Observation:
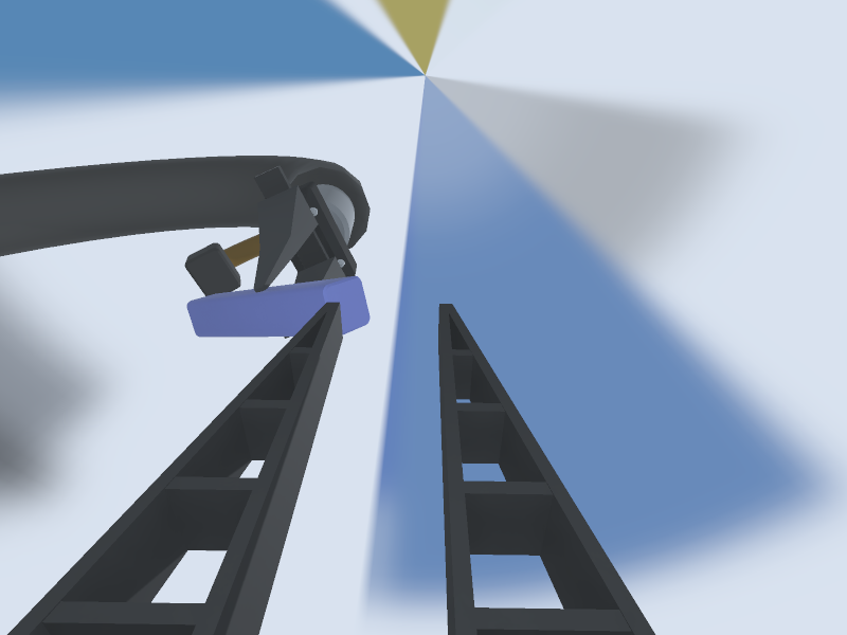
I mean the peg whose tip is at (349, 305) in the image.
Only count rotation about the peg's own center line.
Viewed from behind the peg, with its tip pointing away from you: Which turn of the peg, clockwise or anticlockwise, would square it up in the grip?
clockwise
